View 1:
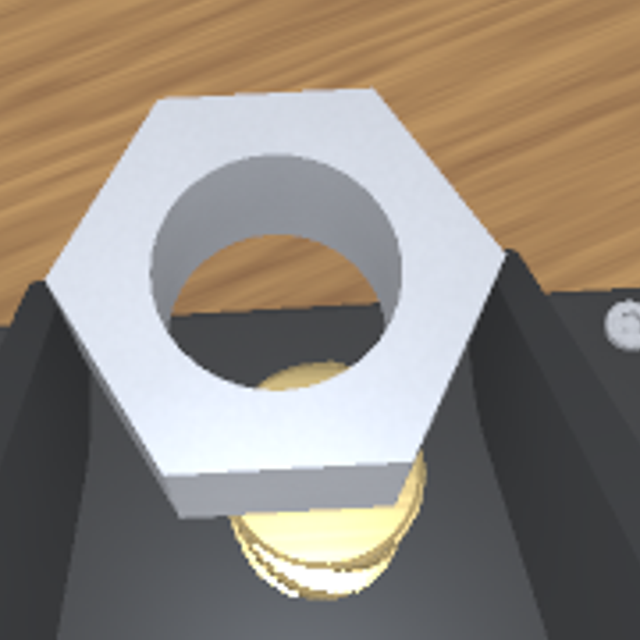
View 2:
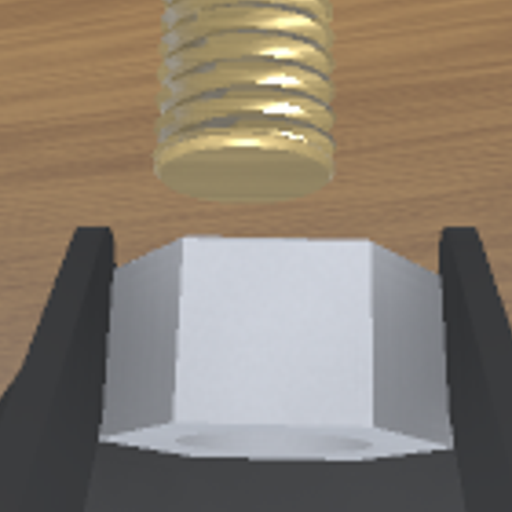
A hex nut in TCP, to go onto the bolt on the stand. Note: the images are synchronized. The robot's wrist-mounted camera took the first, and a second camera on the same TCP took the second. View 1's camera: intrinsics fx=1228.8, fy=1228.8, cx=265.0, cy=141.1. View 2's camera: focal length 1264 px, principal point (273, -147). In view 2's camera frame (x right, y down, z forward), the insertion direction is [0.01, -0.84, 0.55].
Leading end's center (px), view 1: (277, 335)
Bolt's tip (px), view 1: (322, 461)
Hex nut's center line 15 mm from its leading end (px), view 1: (276, 276)
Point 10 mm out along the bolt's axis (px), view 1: (323, 440)
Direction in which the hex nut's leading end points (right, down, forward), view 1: [0.01, 0.46, 0.89]
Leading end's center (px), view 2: (277, 273)
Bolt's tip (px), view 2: (244, 176)
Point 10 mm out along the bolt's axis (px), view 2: (242, 272)
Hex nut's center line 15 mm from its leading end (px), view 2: (274, 422)
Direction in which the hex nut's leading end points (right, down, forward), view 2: [0.02, -0.86, 0.51]
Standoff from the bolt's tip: 7.3 mm
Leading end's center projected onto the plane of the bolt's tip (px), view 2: (277, 207)
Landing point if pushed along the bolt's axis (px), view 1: (278, 355)
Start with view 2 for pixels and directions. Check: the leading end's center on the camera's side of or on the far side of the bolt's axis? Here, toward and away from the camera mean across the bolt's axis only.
Far side
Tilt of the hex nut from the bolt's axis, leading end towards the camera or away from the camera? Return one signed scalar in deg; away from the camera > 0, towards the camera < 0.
-2.7
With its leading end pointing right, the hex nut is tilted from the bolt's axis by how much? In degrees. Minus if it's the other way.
0.9
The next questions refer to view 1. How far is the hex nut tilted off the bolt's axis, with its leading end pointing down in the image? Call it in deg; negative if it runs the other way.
2.7
